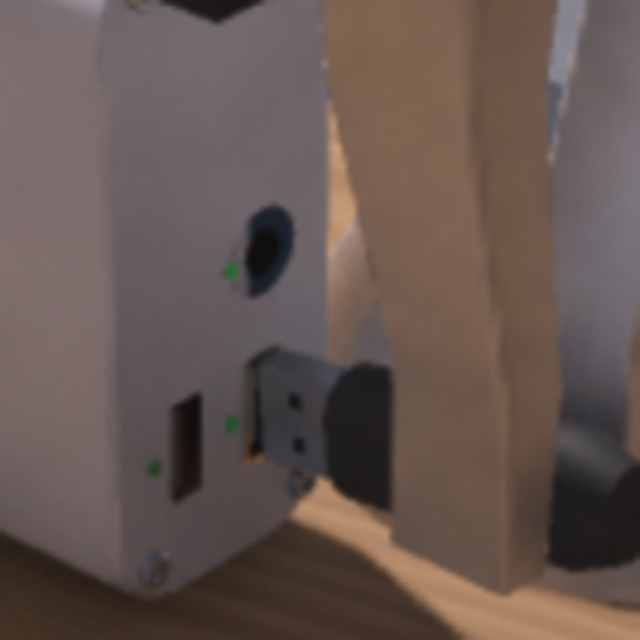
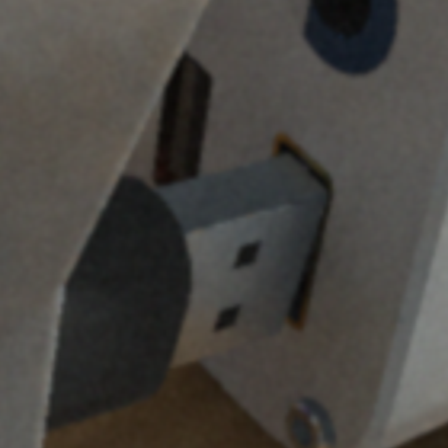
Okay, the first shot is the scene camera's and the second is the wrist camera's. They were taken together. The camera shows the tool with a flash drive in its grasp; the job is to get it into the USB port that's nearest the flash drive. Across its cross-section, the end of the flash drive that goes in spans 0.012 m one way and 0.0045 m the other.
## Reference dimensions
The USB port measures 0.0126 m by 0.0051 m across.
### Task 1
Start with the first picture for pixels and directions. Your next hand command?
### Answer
Swing the flash drive's back end 5 degrees down in the image and 5 degrees away from the camera, pivoting on its tip. Move the flash drive 1 mm towards the camera. Then guide it straight in.
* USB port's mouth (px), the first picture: (262,404)
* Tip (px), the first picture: (272,404)
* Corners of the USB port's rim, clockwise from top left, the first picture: (246,363), (277,345), (277,444), (247,462)
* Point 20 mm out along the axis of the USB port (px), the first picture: (403,465)
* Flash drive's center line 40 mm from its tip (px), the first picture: (558,492)
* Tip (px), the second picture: (286,244)
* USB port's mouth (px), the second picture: (290,234)
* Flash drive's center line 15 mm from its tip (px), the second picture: (98,300)
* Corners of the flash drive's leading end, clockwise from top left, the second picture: (289,150), (332,192), (282,335), (243,293)
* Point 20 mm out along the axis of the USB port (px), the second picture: (36,342)
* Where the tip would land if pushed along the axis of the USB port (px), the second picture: (296,240)
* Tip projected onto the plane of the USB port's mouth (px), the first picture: (266,401)
